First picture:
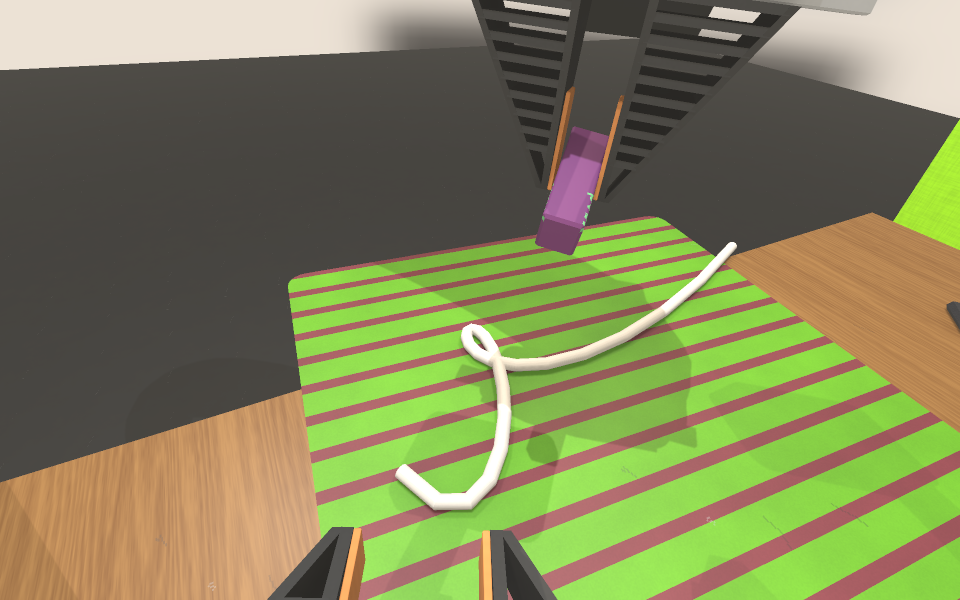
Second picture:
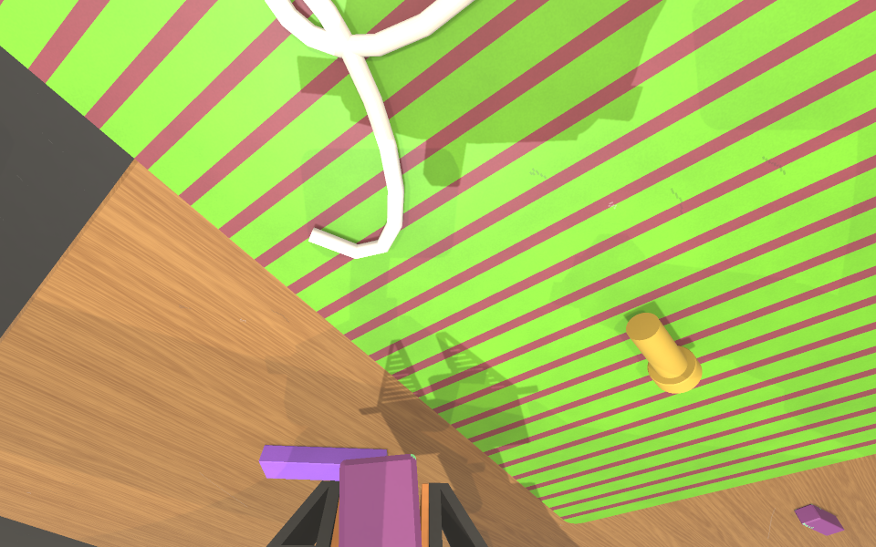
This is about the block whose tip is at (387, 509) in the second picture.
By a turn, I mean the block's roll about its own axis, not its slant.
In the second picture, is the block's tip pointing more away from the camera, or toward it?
away

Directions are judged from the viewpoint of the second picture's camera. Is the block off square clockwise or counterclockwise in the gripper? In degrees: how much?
counterclockwise, 6°

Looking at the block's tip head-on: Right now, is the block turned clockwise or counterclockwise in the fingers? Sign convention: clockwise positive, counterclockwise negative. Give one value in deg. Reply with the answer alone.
6

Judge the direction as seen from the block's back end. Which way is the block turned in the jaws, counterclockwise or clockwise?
counterclockwise
